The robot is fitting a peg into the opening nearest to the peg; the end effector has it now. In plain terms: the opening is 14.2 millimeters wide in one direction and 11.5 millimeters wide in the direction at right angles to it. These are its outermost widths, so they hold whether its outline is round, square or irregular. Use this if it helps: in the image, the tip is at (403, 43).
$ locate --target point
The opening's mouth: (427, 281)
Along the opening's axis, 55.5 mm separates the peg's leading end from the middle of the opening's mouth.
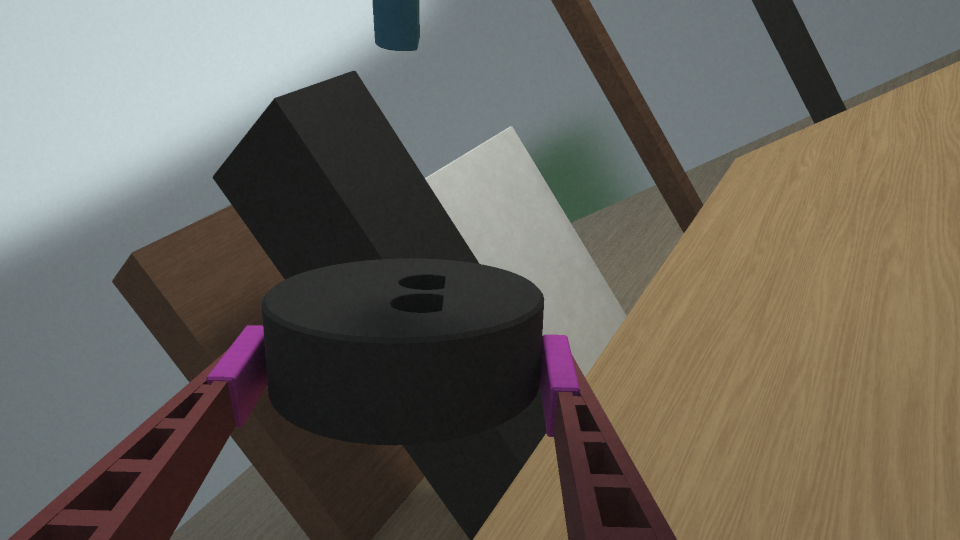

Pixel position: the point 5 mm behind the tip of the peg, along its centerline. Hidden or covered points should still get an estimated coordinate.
(402, 19)
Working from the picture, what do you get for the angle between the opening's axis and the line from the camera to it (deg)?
74 deg
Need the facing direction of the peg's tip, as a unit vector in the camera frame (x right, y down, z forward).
[-0.04, 0.80, 0.60]
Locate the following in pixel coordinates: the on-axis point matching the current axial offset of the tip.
(426, 44)
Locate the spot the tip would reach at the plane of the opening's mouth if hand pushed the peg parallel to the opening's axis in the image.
(405, 281)
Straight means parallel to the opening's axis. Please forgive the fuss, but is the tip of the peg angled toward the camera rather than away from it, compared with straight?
No
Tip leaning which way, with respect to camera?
Away from the camera.
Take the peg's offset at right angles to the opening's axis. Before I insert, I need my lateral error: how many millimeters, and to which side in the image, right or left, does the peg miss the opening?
5.3 mm, left
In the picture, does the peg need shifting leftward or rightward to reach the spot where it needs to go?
It needs shifting rightward.
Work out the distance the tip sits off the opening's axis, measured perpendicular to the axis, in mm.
5.3 mm
